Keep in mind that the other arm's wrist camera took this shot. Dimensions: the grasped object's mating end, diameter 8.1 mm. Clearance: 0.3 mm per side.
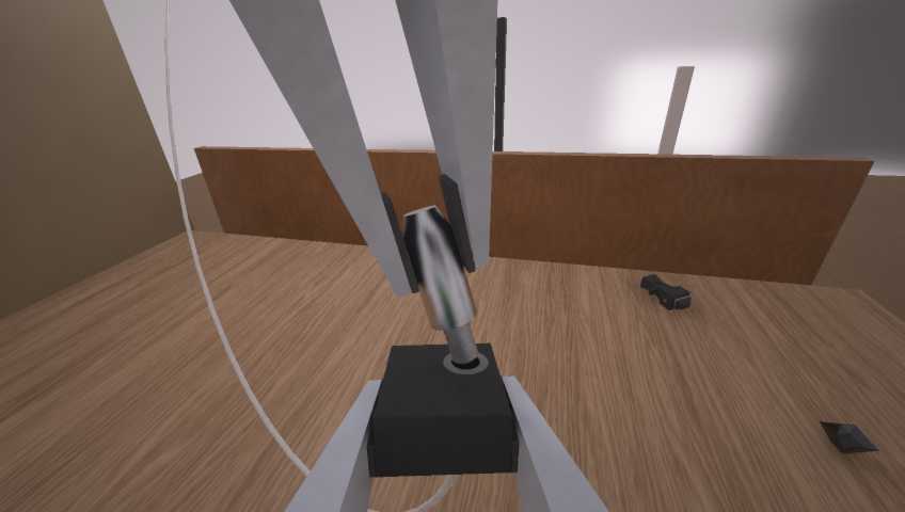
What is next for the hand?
Tilt the grasped object's rear end 16° right, pivoting on its tip. Then push it straight in.
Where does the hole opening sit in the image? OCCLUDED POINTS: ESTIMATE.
(465, 361)
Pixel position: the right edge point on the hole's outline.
(480, 361)
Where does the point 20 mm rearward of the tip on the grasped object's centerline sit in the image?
(447, 299)
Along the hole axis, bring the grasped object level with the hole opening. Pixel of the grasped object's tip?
(466, 361)
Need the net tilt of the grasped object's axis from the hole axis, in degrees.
16
